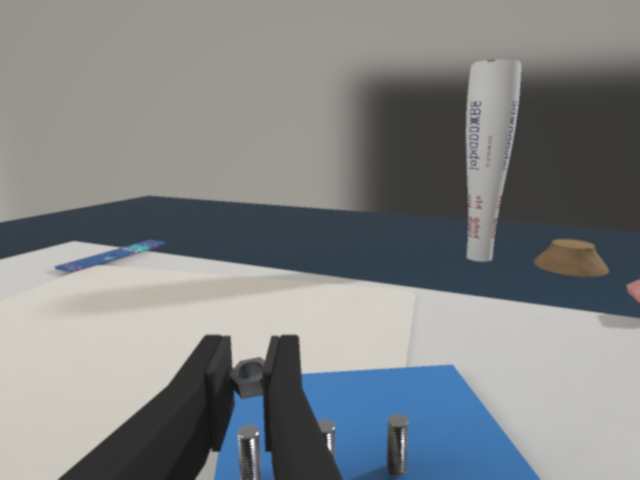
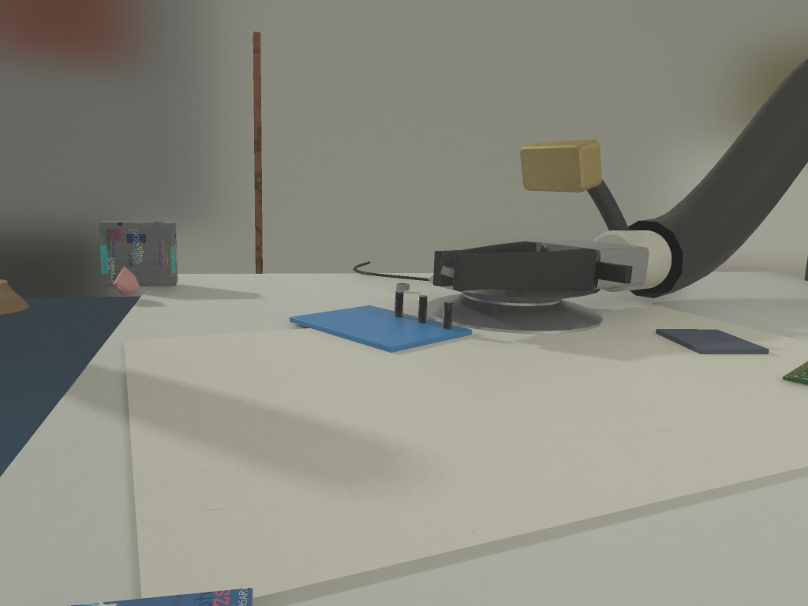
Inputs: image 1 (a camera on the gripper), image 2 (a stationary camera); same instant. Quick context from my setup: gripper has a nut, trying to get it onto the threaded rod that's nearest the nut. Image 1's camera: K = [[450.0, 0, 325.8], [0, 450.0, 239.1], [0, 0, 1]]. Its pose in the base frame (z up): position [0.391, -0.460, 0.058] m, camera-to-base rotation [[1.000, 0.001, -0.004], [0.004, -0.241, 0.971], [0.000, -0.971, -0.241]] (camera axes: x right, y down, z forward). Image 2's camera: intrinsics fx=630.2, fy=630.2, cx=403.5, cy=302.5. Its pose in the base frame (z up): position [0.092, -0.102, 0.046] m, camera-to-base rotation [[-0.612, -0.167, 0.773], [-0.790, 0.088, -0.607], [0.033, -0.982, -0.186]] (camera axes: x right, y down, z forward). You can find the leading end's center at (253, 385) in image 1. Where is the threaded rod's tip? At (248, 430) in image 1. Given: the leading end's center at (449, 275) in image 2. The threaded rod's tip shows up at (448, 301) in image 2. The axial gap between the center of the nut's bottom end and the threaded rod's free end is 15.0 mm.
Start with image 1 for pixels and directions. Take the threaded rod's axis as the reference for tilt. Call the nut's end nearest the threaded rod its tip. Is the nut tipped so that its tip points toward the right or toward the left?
Its tip points toward the right.
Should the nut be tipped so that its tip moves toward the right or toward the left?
Its tip should move toward the left.
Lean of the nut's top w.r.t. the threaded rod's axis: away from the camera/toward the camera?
Toward
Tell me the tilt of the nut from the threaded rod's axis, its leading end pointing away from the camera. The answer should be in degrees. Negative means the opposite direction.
+7.2
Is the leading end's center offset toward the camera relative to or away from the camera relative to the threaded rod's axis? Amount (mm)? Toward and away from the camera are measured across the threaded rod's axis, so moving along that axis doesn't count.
Toward, 2.0 mm
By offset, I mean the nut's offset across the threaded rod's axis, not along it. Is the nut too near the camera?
Yes
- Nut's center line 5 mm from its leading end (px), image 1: (249, 370)
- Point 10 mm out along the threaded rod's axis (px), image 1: (246, 398)
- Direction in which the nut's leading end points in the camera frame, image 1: [0.14, 0.91, 0.38]
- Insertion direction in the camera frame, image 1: [0.00, 0.97, 0.24]
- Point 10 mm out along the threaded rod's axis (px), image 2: (449, 284)
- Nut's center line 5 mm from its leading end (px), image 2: (451, 267)
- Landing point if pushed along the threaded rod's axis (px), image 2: (448, 300)
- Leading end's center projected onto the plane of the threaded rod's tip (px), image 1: (255, 434)
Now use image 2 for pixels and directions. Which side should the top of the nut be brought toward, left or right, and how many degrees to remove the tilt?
Left, 12.0°
